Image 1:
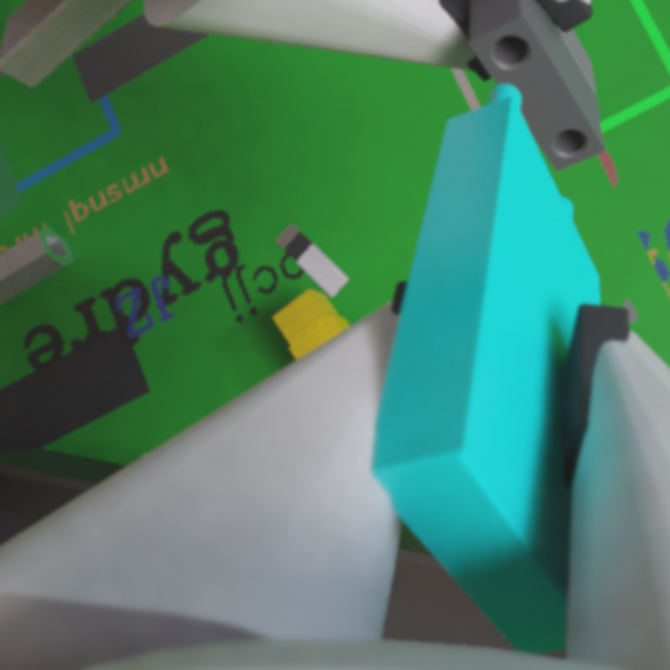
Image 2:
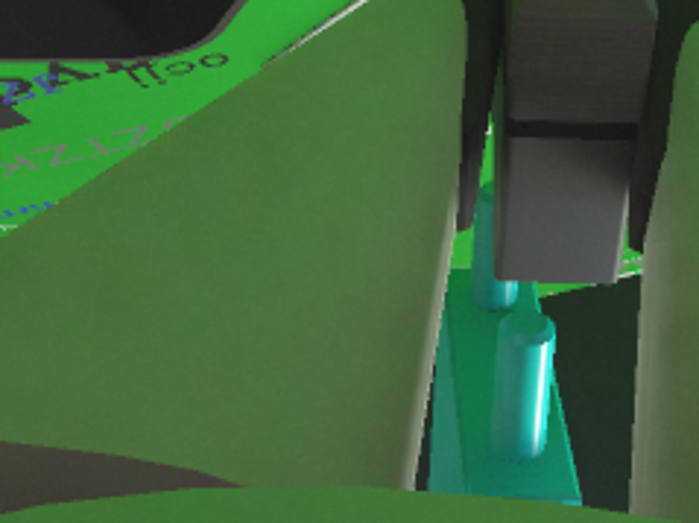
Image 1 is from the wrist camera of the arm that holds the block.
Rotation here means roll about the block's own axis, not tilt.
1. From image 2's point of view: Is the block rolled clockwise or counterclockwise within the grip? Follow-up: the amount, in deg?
Clockwise, 30°

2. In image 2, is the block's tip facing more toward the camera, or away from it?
Toward
